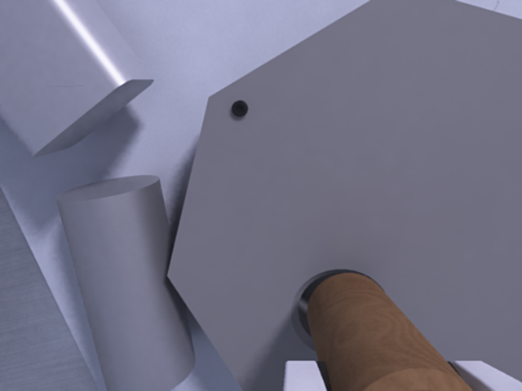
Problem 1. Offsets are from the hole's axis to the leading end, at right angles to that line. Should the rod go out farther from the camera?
Yes
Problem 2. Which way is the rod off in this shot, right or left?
It's off to the right.
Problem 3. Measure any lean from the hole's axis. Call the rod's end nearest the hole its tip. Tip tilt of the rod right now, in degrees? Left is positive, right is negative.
+6°
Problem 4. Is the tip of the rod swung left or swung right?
It's swung left.
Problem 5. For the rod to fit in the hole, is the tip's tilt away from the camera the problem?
Yes
